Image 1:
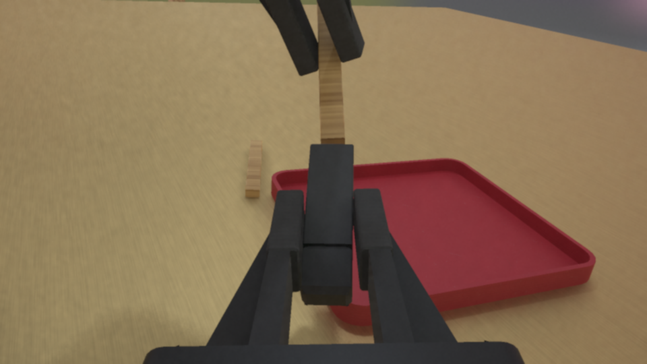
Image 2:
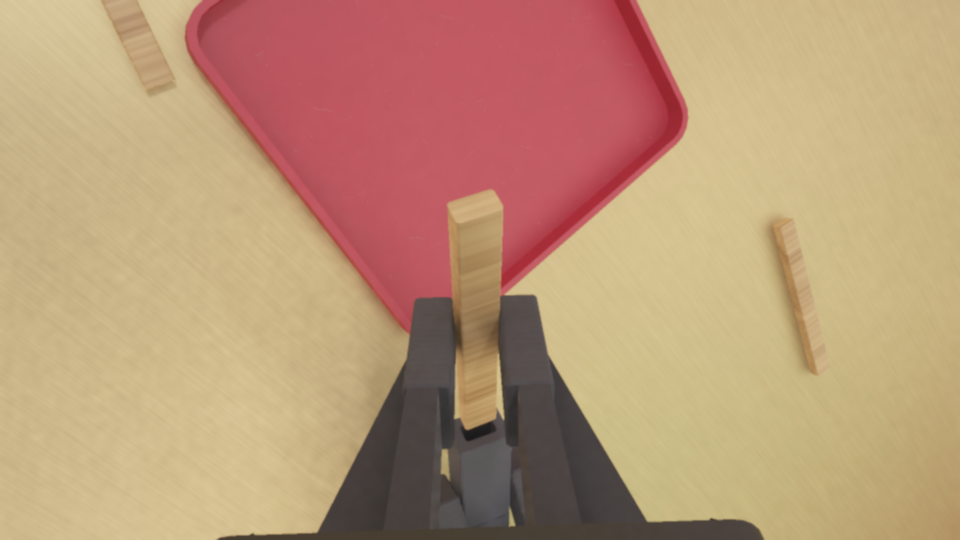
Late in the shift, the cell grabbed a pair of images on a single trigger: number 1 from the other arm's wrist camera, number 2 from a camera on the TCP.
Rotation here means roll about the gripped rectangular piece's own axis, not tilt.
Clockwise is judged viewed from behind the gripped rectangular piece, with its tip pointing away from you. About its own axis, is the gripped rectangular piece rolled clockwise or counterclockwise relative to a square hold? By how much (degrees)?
counterclockwise, 21.3 degrees

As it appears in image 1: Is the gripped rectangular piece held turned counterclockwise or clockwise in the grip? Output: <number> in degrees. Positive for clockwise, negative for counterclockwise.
21.3

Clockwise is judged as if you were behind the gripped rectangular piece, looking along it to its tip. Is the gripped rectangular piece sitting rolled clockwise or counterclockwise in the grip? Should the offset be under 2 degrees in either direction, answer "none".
counterclockwise

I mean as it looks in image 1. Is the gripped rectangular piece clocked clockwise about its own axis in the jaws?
yes
